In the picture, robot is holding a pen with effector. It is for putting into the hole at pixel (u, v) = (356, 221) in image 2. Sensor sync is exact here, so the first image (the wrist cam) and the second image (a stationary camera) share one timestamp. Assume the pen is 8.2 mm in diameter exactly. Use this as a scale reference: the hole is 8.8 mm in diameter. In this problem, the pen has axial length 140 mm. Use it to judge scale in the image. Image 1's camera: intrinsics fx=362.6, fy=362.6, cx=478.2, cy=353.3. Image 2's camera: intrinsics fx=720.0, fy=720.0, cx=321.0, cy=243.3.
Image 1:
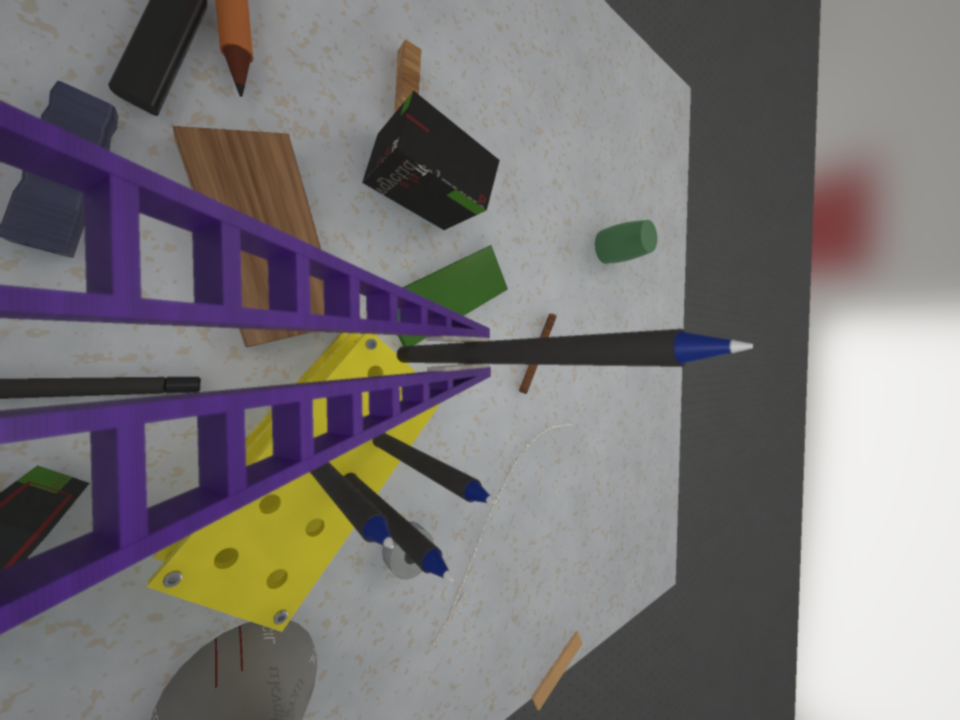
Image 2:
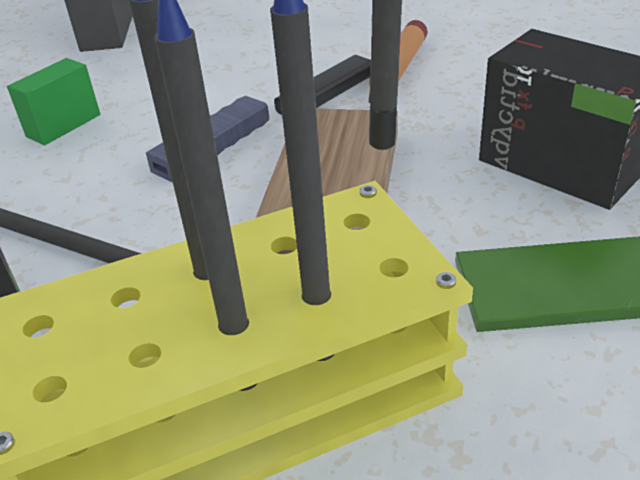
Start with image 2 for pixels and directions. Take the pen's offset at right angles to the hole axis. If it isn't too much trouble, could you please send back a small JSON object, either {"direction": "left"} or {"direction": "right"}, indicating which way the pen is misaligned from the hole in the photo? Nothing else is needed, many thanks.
{"direction": "right"}
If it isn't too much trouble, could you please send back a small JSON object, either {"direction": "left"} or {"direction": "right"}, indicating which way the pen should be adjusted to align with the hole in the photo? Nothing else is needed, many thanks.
{"direction": "left"}
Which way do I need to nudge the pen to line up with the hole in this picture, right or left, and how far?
Left, 9 mm
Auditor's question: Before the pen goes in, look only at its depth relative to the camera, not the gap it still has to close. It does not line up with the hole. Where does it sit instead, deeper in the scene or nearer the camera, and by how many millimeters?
Deeper in the scene, 8 mm
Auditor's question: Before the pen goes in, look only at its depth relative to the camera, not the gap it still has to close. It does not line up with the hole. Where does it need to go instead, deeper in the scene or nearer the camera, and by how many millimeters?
Nearer the camera, 8 mm
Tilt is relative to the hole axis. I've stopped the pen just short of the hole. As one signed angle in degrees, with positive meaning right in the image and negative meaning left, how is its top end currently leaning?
2°
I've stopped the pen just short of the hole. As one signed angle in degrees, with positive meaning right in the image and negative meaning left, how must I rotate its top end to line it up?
-2°
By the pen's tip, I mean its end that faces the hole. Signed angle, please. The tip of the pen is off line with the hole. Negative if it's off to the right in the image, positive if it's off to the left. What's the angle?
2°
